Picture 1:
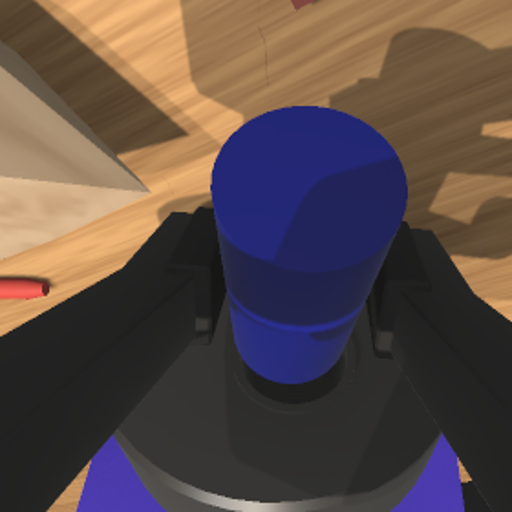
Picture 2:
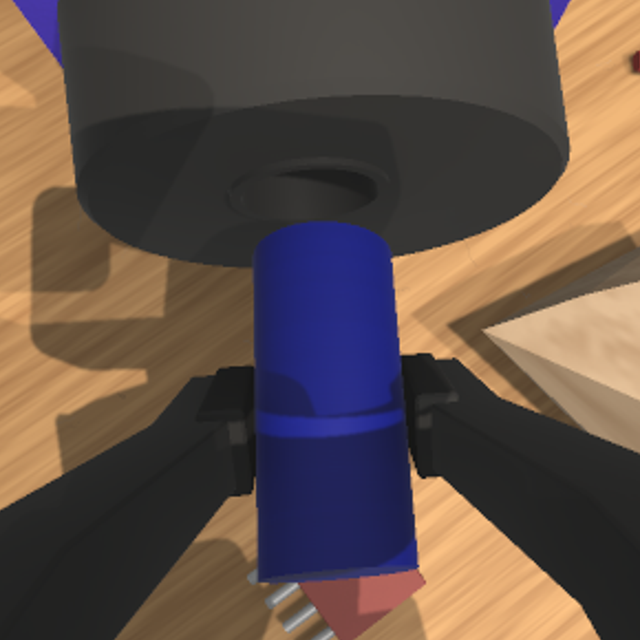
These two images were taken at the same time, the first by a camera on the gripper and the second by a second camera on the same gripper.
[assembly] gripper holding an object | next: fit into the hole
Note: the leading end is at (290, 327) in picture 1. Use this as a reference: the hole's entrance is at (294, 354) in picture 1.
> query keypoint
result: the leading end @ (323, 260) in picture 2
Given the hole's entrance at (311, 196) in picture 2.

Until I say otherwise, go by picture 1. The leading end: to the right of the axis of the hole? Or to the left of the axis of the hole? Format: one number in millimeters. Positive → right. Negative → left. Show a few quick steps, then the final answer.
Leading end at (290, 327), hole at (294, 354)
Gap along the axis ≈ 12.5 mm
Pushed straight in, it lands at (291, 356)
Its miss has a component of 3.2 px left
Scale that way ≈ 4.1 px/mm
Offset = 3.2 / 4.1 = 0.8 mm
So: -0.8
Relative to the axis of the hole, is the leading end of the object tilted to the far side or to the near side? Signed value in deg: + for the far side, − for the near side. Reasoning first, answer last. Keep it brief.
Leading end at (290, 327)
50 mm back along its center line: (305, 213)
If it were straight, that would be at (287, 145)
The difference has a component of 57.6 px to the near side
At about 4.36 px/mm, that's 57.6 / 4.36 = 13.2 mm
Its rear end leans asin(13.2 / 50) = 15° that way, so its leading end points to the far side
So: 15
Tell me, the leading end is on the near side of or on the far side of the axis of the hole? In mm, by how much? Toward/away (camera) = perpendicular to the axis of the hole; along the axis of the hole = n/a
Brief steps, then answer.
Picture 1: leading end at (290, 327), hole at (294, 354)
Picture 2: leading end at (323, 260), hole at (311, 196)
Let g be the gap along the axis, d the offset away from picture 1's camera, and s the offset to the right in picture 1
s ≈ -0.8 mm
In picture 1 it looks 6.2 mm out along the axis: 0.52 g + 0.85 d = 6.2
In picture 2 it looks 11.5 mm out along the axis: 0.94 g + 0.34 d + 0.02 s = 11.5
Solving: g = 12.3 mm, d = -0.3 mm
So: 0.3 mm to the near side
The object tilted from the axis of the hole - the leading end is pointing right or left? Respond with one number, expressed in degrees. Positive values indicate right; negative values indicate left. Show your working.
Leading end at (290, 327)
50 mm back along its center line: (305, 213)
If it were straight, that would be at (287, 145)
The difference has a component of 16.6 px right
At about 6.66 px/mm, that's 16.6 / 6.66 = 2.5 mm
Its rear end leans asin(2.5 / 50) = 3° that way, so its leading end points left
So: -3
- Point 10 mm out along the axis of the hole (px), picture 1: (294, 331)
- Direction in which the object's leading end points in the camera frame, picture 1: [-0.05, 0.42, 0.91]
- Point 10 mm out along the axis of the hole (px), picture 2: (317, 248)
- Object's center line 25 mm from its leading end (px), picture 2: (329, 384)
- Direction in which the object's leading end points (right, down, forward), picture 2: [-0.09, -0.95, 0.31]
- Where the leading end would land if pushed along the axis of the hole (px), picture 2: (315, 195)
